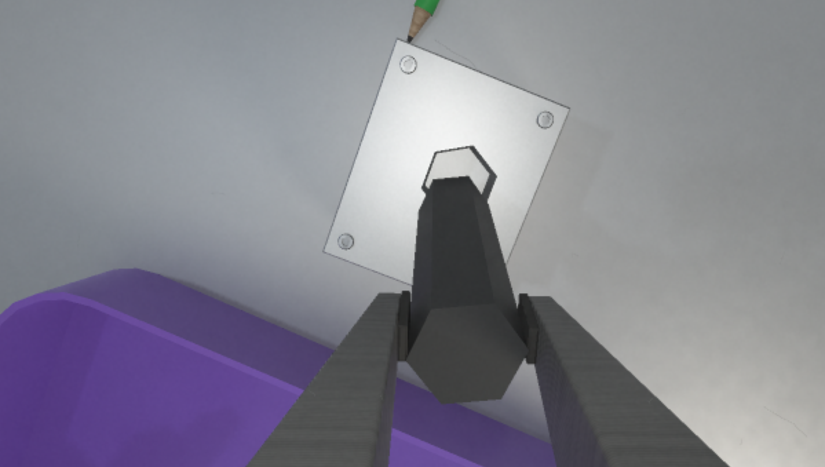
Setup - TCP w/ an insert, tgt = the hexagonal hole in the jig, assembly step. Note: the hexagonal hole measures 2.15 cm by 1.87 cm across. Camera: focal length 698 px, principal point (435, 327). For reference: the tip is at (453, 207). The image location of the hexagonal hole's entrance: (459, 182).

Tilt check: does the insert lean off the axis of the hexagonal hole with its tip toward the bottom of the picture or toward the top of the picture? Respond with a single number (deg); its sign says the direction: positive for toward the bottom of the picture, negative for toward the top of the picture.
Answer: -11.3
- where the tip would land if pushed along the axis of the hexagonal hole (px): (453, 207)
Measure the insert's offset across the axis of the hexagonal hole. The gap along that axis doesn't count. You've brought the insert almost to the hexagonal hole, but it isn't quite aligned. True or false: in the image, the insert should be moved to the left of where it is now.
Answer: False
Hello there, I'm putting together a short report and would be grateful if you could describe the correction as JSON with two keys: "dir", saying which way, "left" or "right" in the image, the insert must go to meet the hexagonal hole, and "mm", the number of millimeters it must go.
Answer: {"dir": "right", "mm": 2}
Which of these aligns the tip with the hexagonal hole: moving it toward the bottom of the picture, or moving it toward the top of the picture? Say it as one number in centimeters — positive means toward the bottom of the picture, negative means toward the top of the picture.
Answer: -0.7
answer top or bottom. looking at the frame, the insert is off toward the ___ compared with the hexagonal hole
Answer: bottom
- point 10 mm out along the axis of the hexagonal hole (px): (459, 183)
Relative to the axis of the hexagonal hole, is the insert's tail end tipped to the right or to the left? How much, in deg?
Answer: right, 1.0°
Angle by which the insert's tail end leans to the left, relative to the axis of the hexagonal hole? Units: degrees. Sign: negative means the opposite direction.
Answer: -1.0
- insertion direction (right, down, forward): [0.02, -0.23, 0.97]
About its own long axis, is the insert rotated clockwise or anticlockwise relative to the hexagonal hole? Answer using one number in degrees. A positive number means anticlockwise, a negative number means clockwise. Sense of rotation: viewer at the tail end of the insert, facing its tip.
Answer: -3.6
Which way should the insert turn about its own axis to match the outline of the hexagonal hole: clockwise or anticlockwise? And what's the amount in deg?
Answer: anticlockwise, 3.6°
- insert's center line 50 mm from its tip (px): (459, 268)
